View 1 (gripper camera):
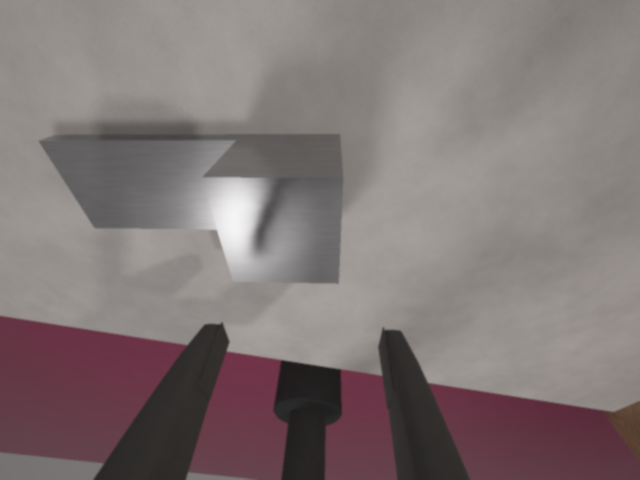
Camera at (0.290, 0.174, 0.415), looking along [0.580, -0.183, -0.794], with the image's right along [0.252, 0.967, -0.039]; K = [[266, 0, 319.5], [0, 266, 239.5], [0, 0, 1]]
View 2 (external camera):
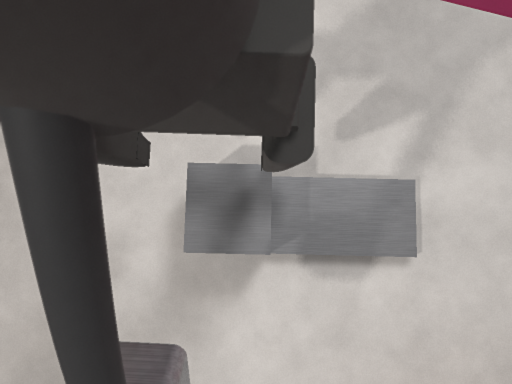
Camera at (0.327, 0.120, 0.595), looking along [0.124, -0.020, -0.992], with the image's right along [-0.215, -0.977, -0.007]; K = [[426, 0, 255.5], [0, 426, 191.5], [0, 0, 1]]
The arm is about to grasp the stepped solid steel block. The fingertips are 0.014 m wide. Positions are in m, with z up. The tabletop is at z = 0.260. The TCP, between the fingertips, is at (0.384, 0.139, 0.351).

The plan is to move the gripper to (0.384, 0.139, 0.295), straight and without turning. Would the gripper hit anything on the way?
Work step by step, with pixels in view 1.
Path of the gripper's tip: (302, 334) to (311, 251)
Height above the table: 0.091 m to 0.035 m
After 0.033 m, a finger hits the stepped solid steel block at (246, 281).
Answer: Yes.

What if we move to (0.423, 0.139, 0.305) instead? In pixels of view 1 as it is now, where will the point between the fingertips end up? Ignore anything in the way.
(326, 305)

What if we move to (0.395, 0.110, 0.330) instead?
(259, 317)
